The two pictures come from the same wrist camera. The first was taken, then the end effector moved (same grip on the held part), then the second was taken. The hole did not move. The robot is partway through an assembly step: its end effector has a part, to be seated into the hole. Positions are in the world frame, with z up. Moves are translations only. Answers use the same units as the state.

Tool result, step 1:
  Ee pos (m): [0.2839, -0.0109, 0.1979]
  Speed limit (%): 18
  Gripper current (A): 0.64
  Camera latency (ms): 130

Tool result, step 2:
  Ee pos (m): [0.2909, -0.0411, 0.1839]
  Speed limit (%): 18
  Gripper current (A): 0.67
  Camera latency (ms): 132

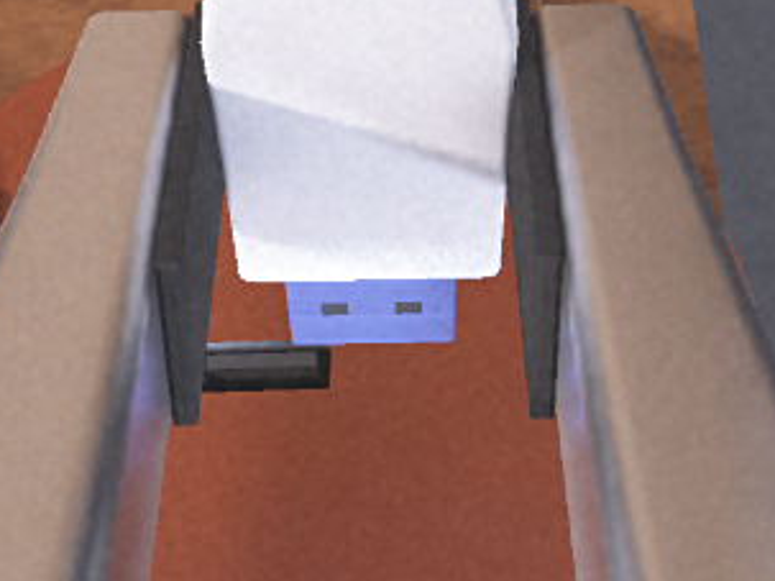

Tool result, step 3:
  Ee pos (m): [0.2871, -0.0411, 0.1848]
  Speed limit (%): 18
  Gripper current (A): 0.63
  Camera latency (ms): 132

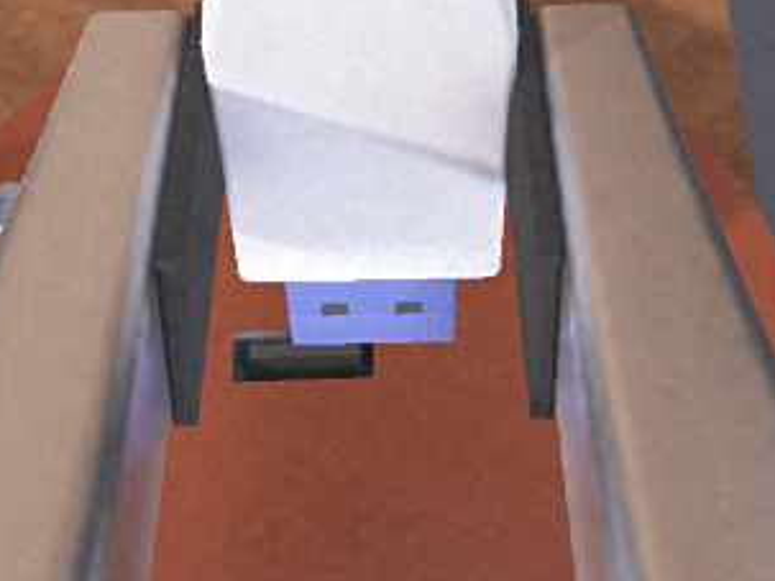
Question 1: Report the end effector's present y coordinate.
-0.0411

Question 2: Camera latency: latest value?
132 ms

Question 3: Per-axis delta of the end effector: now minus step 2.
[-0.0038, 0.0000, 0.0009]
